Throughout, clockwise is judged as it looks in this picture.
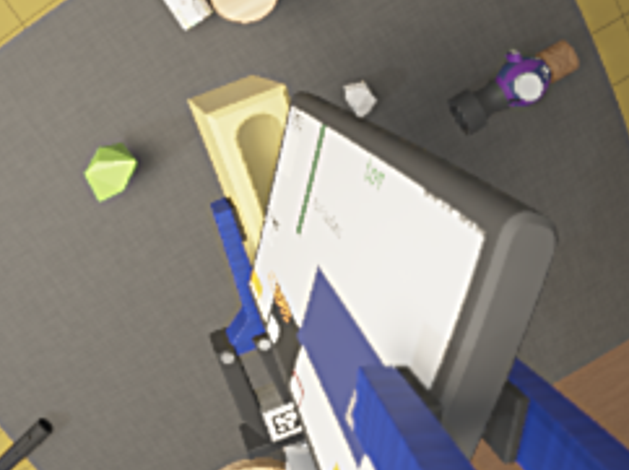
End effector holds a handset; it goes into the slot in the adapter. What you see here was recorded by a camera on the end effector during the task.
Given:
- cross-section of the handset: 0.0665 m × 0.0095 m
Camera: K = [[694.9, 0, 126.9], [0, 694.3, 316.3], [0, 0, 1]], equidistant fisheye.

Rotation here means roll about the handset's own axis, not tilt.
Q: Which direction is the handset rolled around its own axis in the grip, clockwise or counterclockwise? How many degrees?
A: 11.3 deg clockwise

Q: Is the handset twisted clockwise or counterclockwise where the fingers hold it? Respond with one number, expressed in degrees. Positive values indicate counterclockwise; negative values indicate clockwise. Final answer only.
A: -11.3
